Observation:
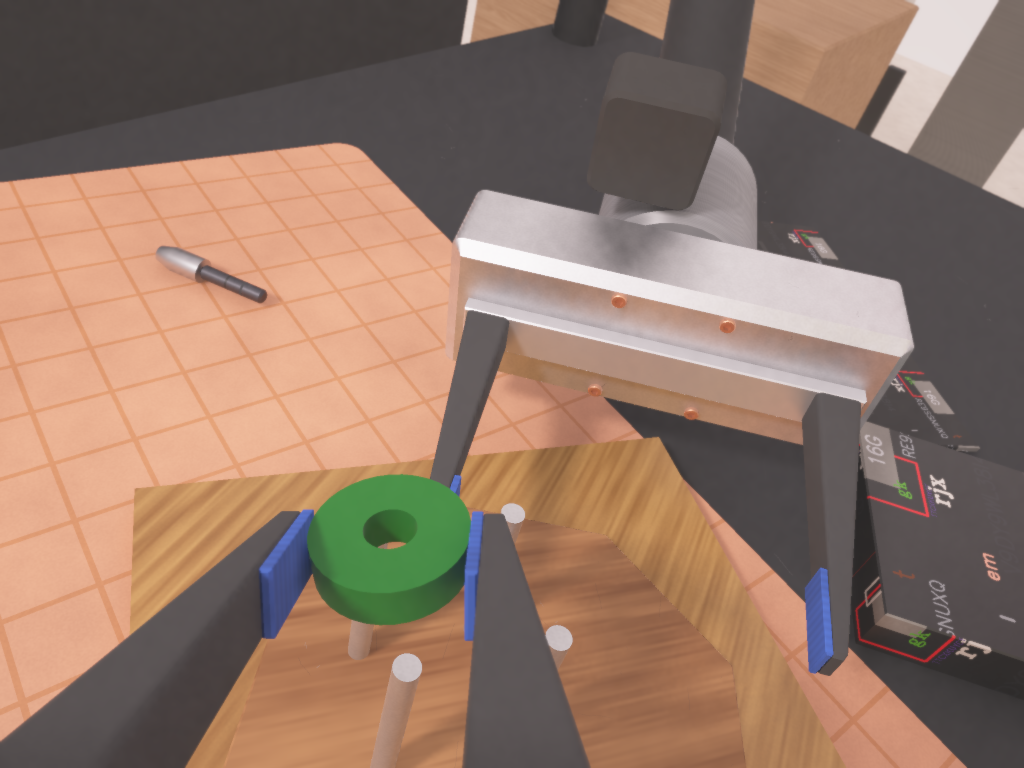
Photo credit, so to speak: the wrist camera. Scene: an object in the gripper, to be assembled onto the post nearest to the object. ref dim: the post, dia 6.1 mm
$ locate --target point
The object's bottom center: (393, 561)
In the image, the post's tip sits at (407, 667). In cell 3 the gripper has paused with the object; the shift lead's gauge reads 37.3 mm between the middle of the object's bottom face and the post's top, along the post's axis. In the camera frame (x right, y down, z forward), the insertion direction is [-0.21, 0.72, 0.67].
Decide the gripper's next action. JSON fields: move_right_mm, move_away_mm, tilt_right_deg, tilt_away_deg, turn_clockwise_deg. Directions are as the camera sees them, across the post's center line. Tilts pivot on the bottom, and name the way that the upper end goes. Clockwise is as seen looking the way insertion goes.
{"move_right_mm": 6.6, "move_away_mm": 0.9, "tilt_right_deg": 12, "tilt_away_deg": -7, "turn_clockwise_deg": 0}
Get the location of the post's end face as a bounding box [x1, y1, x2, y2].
[392, 653, 422, 681]
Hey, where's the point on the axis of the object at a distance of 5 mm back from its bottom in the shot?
(391, 540)
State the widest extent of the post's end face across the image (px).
30 px
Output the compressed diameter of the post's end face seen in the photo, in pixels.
28 px
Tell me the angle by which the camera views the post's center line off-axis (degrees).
27°
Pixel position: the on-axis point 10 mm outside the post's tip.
(413, 643)
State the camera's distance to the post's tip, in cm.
16.9 cm
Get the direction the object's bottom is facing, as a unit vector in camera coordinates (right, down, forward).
[-0.02, 0.82, 0.57]
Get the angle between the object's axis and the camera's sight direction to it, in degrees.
42°
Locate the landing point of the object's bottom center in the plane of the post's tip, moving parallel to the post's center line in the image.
(374, 665)
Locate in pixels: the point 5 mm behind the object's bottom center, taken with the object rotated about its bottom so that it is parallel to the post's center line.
(396, 544)
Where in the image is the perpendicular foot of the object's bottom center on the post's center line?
(432, 564)
